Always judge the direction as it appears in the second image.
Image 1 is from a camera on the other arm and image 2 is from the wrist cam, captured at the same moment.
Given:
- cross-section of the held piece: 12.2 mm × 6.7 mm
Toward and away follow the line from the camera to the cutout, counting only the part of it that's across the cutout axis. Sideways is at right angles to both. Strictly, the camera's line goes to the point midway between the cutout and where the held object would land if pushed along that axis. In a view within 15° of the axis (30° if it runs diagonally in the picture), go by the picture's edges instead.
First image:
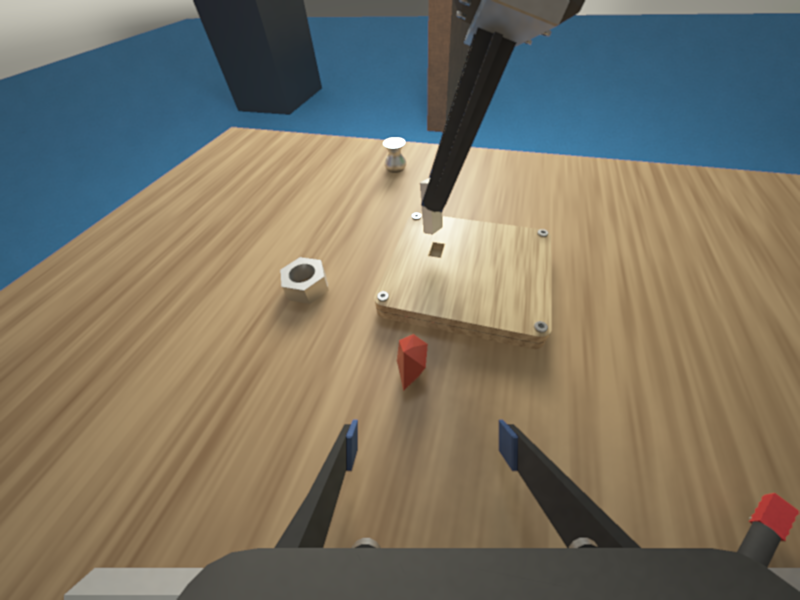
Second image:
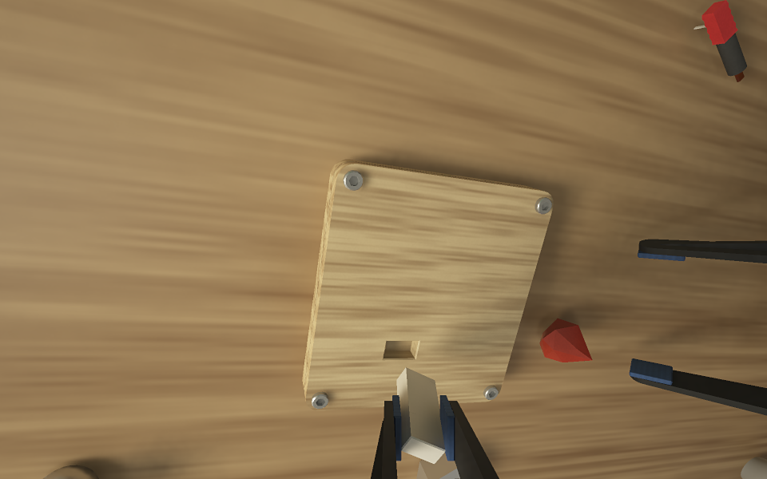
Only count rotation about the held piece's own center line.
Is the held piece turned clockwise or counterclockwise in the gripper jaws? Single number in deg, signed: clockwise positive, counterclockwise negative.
29
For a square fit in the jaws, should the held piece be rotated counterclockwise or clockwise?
Counterclockwise
